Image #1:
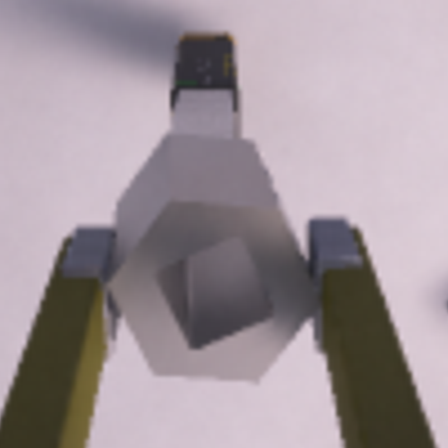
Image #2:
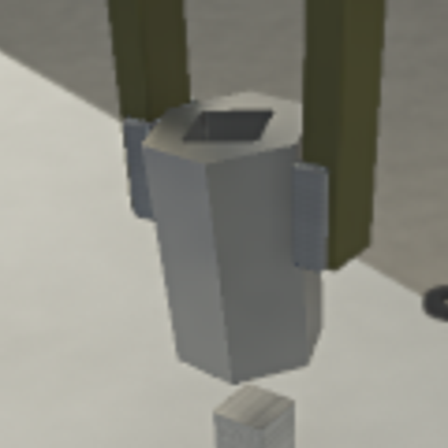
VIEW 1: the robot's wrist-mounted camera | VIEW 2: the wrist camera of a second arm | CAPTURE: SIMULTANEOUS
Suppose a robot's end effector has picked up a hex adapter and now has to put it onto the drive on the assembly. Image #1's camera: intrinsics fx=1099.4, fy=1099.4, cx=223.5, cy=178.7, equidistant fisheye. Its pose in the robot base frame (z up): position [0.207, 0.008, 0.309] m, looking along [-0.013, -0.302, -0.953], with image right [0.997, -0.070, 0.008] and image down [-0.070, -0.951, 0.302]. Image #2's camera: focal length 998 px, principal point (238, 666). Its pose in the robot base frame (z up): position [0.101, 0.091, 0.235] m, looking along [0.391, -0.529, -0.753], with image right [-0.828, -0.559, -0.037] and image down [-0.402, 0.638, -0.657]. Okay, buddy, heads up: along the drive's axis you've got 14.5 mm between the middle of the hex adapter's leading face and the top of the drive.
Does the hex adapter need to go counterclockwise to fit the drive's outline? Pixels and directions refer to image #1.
No

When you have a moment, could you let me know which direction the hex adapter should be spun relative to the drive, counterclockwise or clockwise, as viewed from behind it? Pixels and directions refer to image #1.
Clockwise

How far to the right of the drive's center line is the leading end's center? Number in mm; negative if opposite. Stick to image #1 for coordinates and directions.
0.0

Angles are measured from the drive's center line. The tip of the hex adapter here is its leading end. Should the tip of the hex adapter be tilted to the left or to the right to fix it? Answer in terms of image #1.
The tip should be tilted to the right.

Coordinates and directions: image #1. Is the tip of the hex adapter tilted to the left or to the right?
The tip is tilted to the left.

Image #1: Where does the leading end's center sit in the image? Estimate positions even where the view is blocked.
(202, 209)

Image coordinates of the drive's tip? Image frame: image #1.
(203, 184)

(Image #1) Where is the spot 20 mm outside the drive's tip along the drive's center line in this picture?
(202, 220)

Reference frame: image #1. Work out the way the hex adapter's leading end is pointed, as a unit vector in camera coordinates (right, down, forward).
[-0.06, -0.26, 0.96]

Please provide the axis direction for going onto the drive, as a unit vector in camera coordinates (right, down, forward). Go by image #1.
[-0.01, -0.30, 0.95]

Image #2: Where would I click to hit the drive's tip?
(254, 406)

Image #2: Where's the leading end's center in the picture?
(251, 343)

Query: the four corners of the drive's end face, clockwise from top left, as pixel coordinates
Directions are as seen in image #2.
(211, 411), (247, 382), (296, 400), (261, 431)

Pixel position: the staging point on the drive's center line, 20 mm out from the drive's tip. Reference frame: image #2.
(251, 317)

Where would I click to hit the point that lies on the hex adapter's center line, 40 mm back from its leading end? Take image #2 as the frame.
(229, 127)

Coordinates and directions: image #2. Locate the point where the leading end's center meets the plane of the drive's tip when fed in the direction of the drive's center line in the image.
(253, 406)

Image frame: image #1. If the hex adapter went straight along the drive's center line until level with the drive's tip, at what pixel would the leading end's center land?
(203, 183)
